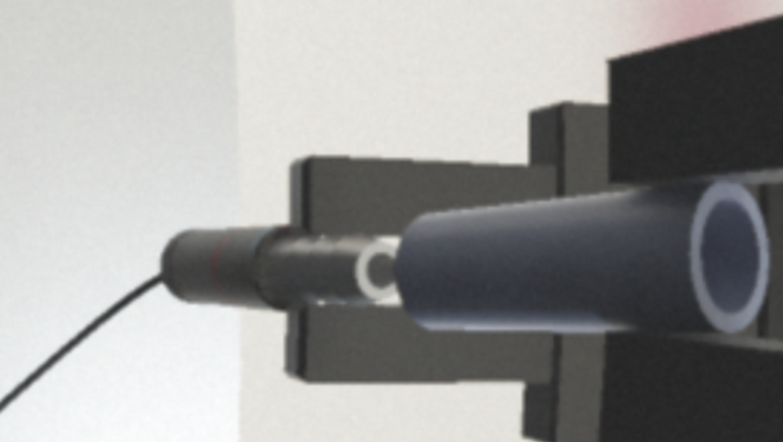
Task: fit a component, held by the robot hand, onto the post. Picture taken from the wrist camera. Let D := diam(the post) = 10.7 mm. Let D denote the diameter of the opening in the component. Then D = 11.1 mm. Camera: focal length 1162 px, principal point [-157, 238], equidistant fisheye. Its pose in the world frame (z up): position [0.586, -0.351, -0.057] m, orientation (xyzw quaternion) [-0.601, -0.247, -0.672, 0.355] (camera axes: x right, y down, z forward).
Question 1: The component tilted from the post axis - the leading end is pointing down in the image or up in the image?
down

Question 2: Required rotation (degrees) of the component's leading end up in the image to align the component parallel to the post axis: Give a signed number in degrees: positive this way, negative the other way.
2

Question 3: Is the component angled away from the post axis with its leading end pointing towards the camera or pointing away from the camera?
towards

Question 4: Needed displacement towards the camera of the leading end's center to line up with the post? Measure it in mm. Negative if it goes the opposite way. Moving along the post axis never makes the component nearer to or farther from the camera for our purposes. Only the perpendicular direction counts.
-3.8

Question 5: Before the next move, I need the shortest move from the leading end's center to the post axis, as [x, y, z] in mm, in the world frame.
[0.2, -0.6, 3.8]

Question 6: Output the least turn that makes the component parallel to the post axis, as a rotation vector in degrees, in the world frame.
[6, -5, 1]

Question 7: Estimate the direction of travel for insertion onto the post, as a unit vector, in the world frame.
[0.64, 0.76, 0.08]

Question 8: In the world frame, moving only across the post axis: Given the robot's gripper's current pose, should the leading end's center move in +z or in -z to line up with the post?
+z

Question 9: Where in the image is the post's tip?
[381, 270]

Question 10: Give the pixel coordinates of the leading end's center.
[434, 271]

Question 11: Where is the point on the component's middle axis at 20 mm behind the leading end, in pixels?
[545, 265]

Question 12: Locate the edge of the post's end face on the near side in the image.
[356, 270]

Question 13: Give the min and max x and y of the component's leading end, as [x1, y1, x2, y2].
[392, 213, 474, 328]

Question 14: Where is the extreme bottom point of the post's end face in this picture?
[380, 299]

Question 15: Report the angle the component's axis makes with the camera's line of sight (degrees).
41

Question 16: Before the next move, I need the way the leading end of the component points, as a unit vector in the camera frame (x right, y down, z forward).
[-0.21, 0.05, 0.98]

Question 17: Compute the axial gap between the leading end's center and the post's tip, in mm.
20.2
